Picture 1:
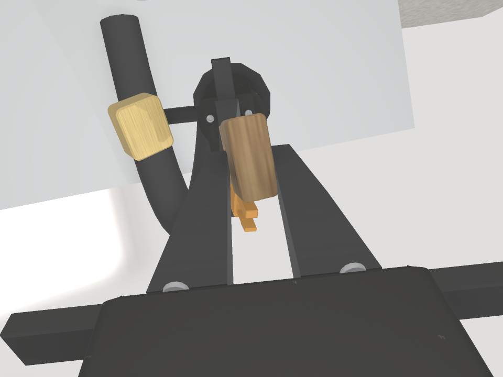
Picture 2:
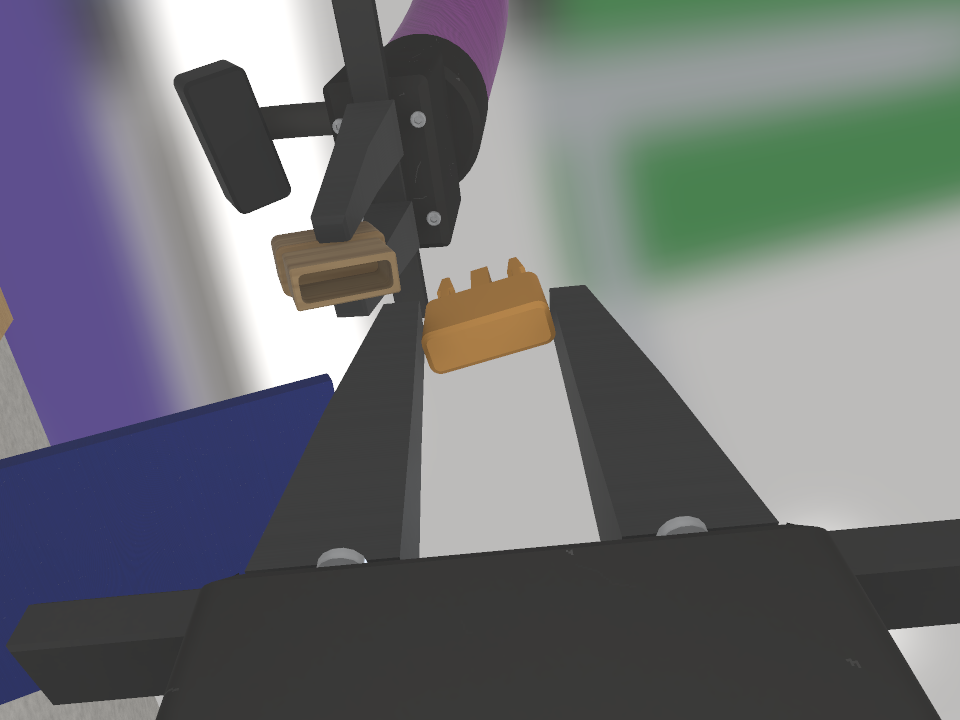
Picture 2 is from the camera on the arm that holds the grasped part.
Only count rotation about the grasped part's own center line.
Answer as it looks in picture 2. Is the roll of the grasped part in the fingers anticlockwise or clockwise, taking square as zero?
Anticlockwise
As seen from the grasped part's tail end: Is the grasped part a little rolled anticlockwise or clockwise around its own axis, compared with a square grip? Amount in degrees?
12° anticlockwise
